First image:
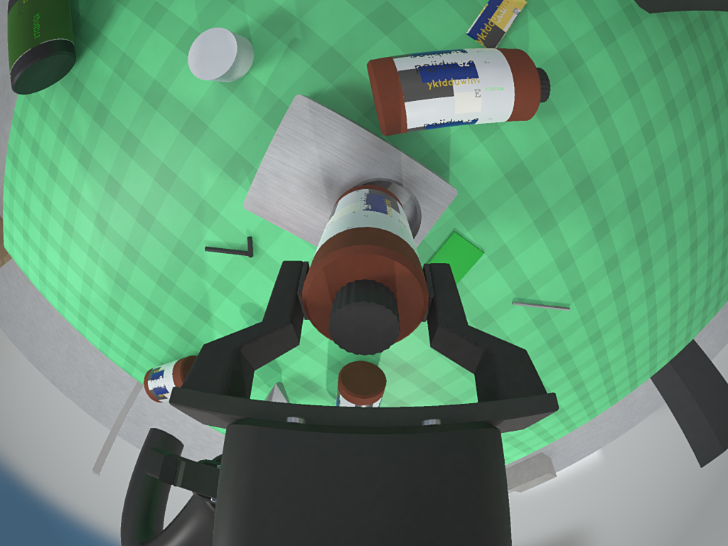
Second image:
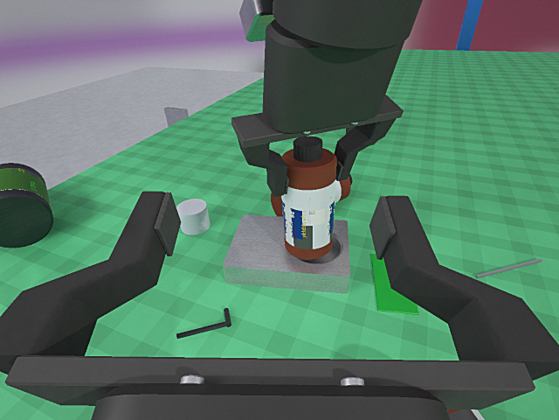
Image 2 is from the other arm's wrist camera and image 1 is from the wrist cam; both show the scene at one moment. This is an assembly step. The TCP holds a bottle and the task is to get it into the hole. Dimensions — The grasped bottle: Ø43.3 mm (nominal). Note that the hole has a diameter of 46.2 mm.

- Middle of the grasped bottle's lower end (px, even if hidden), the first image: (368, 219)
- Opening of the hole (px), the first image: (379, 218)
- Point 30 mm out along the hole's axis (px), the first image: (381, 240)
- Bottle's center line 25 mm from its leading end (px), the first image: (367, 235)
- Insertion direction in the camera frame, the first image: [0.00, -0.53, 0.85]
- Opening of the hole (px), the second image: (315, 244)
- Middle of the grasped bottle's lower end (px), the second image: (308, 244)
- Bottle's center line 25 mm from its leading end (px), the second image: (308, 222)
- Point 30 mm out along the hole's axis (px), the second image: (316, 218)
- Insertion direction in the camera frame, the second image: [0.03, 0.82, 0.57]
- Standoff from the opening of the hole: 2.2 mm
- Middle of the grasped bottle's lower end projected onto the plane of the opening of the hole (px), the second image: (308, 246)
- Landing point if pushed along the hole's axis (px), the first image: (368, 218)

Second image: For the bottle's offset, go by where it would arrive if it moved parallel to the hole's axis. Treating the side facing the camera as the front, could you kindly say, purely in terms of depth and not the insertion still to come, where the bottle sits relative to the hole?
In front of it

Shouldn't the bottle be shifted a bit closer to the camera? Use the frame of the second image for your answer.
No

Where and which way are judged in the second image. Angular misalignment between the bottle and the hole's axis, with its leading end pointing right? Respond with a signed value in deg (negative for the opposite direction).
1

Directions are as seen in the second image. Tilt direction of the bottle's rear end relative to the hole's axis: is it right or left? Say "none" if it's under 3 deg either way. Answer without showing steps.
none

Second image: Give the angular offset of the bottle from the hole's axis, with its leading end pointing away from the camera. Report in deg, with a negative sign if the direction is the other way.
-1

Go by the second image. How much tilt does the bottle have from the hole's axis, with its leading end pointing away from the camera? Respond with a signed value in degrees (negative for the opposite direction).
-1

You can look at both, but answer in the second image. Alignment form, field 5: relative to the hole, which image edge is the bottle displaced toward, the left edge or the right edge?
Left edge

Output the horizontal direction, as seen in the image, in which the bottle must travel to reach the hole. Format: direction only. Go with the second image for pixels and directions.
right

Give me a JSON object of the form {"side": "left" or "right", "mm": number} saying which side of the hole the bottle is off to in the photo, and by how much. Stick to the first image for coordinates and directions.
{"side": "left", "mm": 6.9}

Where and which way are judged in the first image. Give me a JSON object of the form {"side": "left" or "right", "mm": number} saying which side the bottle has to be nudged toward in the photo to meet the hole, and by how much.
{"side": "right", "mm": 6.9}
